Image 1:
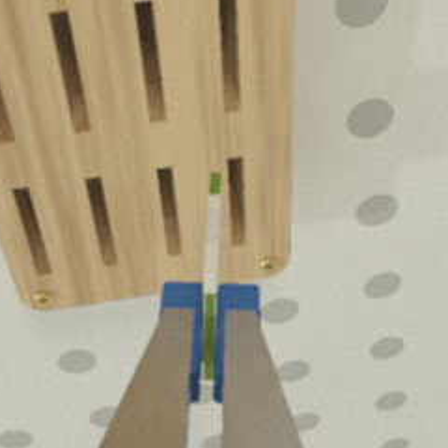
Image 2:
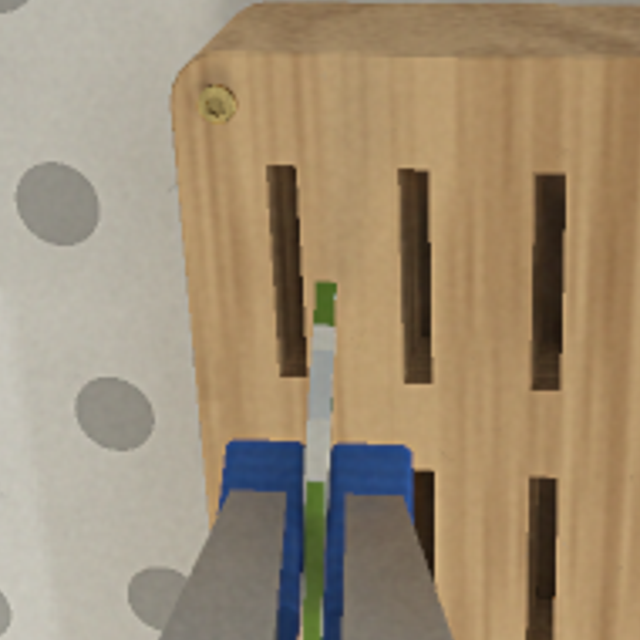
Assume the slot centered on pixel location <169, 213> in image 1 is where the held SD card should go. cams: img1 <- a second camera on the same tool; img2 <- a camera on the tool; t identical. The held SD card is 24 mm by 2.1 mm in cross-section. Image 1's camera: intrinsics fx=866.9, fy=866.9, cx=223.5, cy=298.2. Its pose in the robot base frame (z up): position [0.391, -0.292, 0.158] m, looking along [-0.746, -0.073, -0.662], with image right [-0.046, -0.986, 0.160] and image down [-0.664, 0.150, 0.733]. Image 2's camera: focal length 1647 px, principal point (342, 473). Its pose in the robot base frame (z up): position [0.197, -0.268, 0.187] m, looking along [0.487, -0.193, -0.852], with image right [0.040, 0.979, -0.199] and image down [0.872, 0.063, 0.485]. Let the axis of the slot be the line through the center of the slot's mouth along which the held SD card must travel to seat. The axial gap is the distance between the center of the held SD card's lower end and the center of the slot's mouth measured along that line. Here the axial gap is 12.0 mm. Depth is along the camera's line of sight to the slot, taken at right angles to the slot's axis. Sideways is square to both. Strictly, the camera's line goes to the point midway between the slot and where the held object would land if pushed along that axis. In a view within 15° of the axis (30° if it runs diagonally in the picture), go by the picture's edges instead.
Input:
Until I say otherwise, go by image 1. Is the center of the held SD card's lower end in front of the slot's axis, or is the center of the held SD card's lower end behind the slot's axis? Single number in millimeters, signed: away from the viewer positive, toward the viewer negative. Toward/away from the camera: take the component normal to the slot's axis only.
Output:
-5.8
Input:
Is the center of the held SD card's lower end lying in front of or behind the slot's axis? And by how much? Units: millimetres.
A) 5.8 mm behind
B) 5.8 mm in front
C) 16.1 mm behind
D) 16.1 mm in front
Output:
B
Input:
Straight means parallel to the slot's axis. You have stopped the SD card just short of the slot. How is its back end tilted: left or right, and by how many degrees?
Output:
Left, 9°
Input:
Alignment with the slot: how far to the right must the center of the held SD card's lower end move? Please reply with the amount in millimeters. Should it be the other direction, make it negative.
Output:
-8.5
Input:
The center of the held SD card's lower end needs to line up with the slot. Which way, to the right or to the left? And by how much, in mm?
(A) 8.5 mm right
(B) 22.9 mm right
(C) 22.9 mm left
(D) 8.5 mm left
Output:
D
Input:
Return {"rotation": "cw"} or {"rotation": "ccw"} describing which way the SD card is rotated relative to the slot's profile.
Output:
{"rotation": "cw"}
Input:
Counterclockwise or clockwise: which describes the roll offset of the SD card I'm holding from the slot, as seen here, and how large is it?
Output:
Clockwise, 5°.
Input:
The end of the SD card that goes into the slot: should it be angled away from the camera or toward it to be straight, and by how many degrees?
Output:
Toward the camera, 10°
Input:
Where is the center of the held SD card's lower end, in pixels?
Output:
(214, 224)
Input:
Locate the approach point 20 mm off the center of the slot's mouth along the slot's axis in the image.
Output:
(182, 281)
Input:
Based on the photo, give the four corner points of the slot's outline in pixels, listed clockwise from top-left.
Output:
(155, 168), (172, 166), (182, 254), (167, 256)
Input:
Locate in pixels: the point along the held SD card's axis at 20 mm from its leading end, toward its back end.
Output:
(211, 286)
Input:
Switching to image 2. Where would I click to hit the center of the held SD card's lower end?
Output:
(323, 377)
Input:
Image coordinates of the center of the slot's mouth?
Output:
(415, 280)
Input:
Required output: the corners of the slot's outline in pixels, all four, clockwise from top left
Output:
(397, 168), (429, 169), (432, 384), (403, 383)
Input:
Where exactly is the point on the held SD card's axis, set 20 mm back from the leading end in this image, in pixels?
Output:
(317, 497)
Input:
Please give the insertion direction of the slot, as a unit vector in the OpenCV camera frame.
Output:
[0.20, -0.48, 0.85]
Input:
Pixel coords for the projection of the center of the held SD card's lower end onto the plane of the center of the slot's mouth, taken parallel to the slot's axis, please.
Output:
(346, 330)
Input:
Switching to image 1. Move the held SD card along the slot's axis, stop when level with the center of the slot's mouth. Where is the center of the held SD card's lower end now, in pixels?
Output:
(205, 185)
